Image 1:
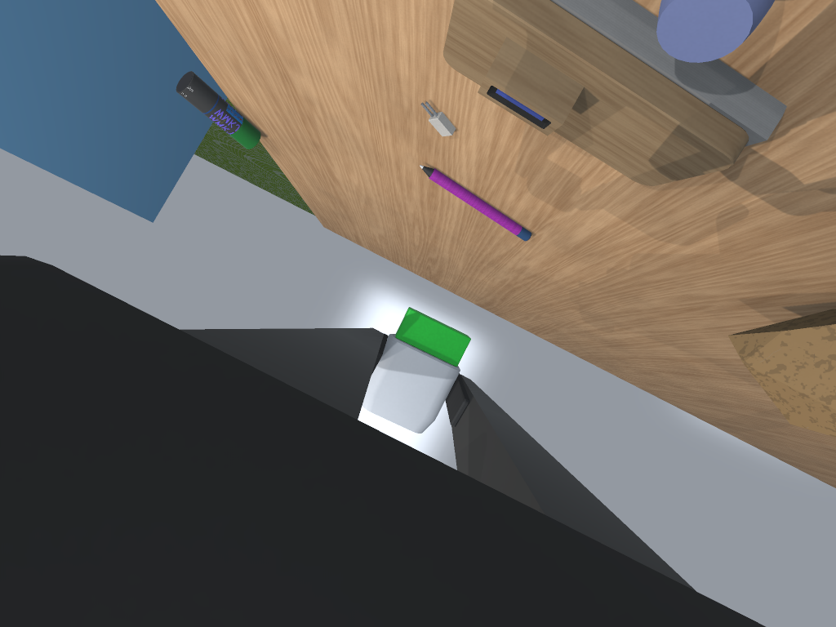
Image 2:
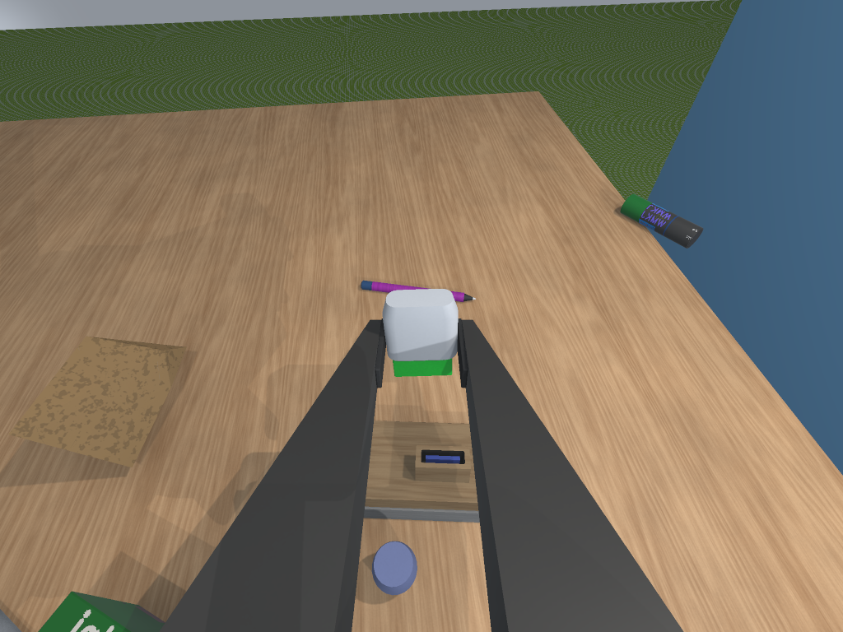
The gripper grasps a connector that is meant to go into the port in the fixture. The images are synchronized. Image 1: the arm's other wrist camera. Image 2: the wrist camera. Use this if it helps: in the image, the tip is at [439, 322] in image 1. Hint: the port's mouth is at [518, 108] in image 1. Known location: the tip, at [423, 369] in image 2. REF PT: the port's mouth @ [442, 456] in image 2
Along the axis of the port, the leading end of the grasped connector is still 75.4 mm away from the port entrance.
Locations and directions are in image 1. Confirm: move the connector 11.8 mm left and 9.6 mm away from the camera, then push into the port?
No. Swing the connector's back end 3 deg left and 3 deg away from the camera, pivoting on its tip. Turn it 2 deg clockwise, as seen from its back end. Then make that move, and guide it straight in.

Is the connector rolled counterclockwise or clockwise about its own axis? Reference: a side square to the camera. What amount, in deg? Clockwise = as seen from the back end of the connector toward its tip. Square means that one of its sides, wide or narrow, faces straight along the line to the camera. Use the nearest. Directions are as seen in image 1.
clockwise, 8 deg
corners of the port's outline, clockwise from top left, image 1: [491, 84], [552, 122], [543, 129], [486, 93]
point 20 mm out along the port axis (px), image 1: [488, 162]
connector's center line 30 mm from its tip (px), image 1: [400, 400]
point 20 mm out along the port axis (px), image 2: [444, 433]
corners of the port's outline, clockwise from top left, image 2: [421, 449], [464, 451], [465, 464], [420, 462]
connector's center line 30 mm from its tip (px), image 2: [420, 312]
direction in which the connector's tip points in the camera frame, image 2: [0.04, 0.77, 0.64]
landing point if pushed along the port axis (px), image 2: [422, 474]
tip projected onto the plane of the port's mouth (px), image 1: [556, 113]
